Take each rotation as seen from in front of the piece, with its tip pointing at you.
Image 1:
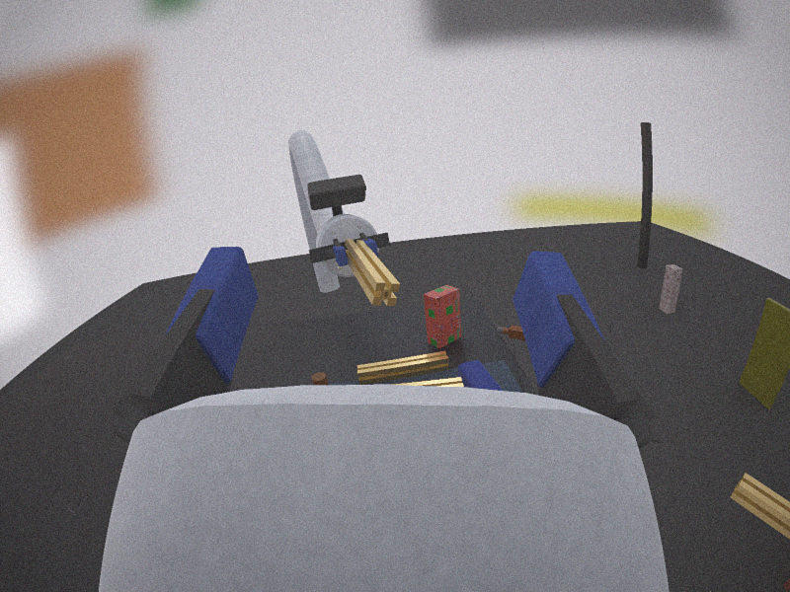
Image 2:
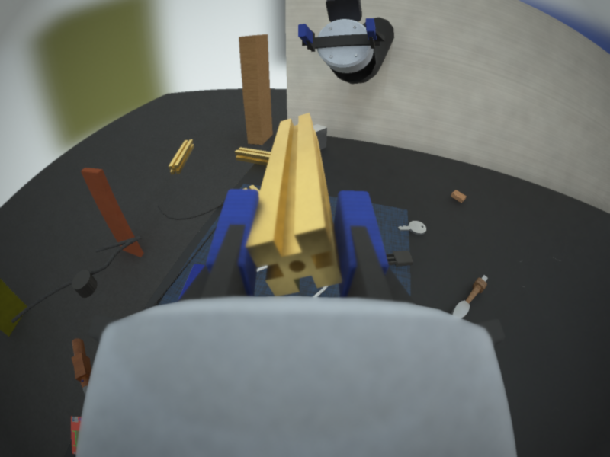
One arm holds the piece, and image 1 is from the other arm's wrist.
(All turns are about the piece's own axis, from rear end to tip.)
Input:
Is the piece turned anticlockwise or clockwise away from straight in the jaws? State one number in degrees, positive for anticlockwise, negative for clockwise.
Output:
-19
